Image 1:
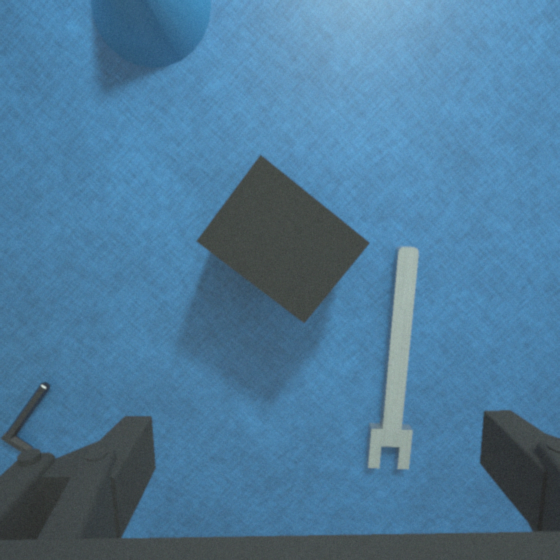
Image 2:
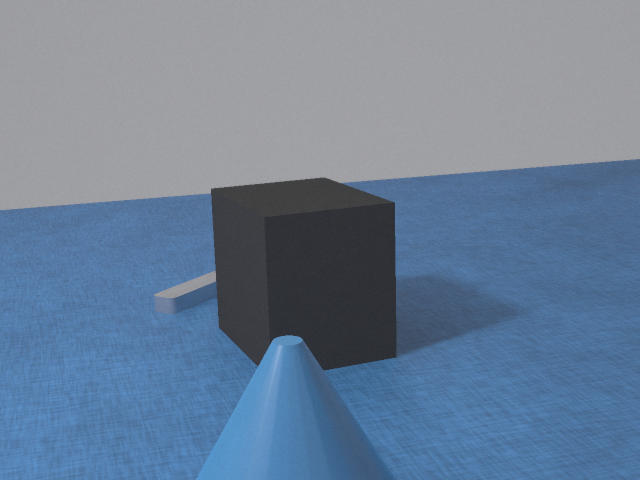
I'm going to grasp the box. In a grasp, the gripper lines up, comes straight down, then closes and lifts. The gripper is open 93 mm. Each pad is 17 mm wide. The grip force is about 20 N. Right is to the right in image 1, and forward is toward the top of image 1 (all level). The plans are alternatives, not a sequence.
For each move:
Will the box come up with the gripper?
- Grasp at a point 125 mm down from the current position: No.
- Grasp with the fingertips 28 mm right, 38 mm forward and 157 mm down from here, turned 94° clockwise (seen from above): No.
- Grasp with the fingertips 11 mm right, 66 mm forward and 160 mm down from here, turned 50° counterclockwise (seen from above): No.
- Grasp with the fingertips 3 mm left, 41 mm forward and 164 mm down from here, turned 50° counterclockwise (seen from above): Yes.
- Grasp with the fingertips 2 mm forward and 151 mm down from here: No.
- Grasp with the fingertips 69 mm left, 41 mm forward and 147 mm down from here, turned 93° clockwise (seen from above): No.
